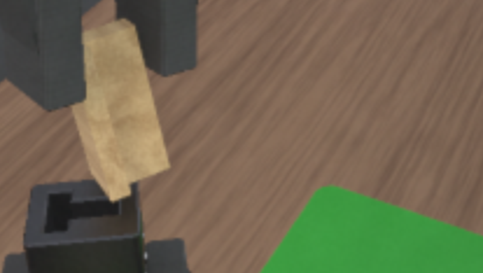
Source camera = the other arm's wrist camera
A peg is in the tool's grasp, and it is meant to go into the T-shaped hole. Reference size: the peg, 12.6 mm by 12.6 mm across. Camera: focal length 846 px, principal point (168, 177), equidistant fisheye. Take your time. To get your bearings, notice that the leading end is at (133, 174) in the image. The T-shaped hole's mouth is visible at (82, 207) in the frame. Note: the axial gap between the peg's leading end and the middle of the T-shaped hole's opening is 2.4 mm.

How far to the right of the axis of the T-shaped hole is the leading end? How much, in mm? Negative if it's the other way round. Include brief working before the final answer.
Leading end at (133, 174), T-shaped hole at (82, 207)
Gap along the axis ≈ 2.4 mm
Pushed straight in, it lands at (134, 185)
Its miss has a component of 54.6 px right
Scale that way ≈ 5.54 px/mm
Offset = 54.6 / 5.54 = 9.9 mm
Answer: +9.9
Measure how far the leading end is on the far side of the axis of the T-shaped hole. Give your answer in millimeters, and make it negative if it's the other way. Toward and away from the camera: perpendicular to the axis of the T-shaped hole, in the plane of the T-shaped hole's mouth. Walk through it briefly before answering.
Leading end at (133, 174), T-shaped hole at (82, 207)
Gap along the axis ≈ 2.4 mm
Pushed straight in, it lands at (134, 185)
Its miss has a component of 15.0 px to the far side
Scale that way ≈ 2.9 px/mm
Offset = 15.0 / 2.9 = 5.2 mm
Answer: +5.2
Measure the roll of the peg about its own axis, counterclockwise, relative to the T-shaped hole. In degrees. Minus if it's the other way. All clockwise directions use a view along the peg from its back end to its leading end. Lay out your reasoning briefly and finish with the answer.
Across its leading end, its midline runs from (101, 186) to (164, 162)
Matched to the T-shaped hole, that would run from (99, 181) to (166, 167)
So it's rolled about 19° counterclockwise
Answer: +19
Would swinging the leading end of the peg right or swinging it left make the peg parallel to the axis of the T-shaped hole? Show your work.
Leading end at (133, 174)
20 mm back along its center line: (106, 75)
If it were straight, that would be at (121, 73)
The difference has a component of 15.5 px left
At about 5.84 px/mm, that's 15.5 / 5.84 = 2.7 mm
Its back end leans asin(2.7 / 20) = 8° that way, so its leading end points right
Answer: Left
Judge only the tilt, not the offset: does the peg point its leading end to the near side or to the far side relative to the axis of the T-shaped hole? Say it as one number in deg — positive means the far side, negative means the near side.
-2
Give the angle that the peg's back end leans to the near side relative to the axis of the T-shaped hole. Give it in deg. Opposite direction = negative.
-2
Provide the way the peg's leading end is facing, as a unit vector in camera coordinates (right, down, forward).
[0.21, 0.84, 0.49]
